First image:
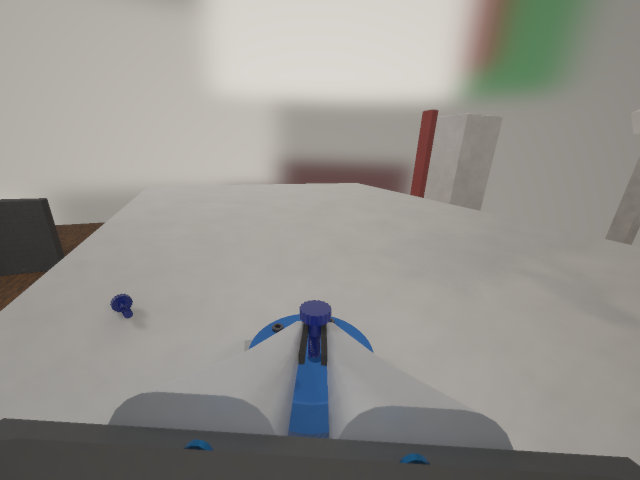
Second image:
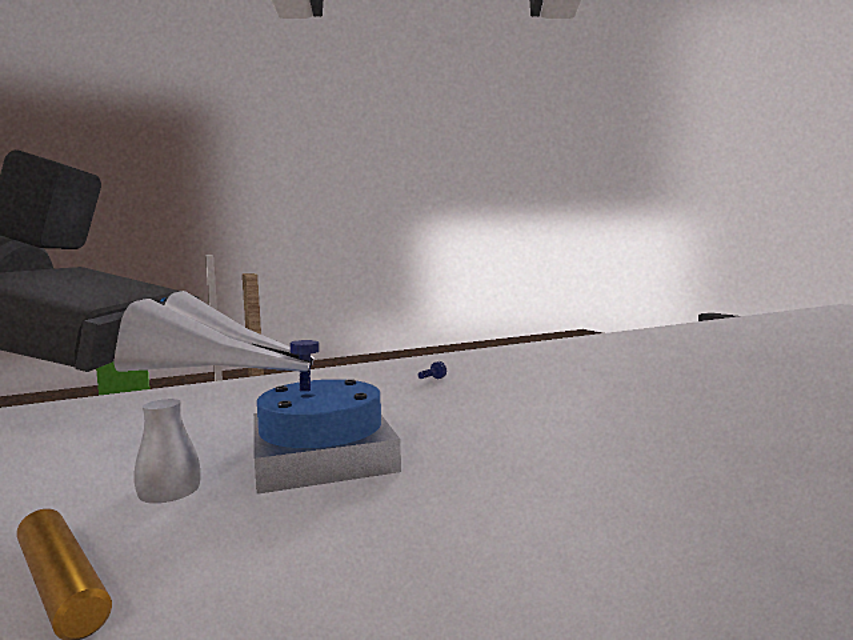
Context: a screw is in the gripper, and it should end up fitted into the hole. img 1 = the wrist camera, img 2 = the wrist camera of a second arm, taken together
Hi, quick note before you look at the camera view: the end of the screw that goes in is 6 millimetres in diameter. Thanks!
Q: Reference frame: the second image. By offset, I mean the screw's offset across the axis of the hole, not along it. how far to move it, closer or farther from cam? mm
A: closer, 1.0 mm
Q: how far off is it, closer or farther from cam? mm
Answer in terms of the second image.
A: farther, 1.0 mm
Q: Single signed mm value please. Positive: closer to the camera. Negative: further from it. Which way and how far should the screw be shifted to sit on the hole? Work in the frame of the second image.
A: 1.0
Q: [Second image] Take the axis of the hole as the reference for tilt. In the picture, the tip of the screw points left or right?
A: left
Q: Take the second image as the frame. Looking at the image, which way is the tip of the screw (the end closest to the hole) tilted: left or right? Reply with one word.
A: left
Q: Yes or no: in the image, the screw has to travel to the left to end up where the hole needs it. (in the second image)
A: No
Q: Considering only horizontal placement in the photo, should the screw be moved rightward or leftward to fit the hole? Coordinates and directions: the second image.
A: It should be moved rightward.
